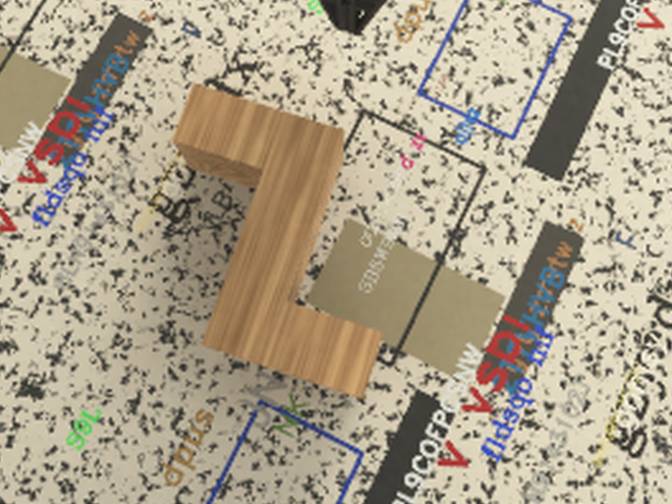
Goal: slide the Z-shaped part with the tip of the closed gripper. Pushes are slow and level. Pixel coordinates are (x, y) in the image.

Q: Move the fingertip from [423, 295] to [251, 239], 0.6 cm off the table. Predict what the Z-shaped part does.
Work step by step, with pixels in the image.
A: In the image, it goes mostly left.
The center of mass is at [278, 243]. Projected to the push's height, it's at [280, 249].
The push's line passes through the center of mass.
Pushing left, through the center of mass, slides it with almost no turn.
Answer: It slides along with almost no turn.
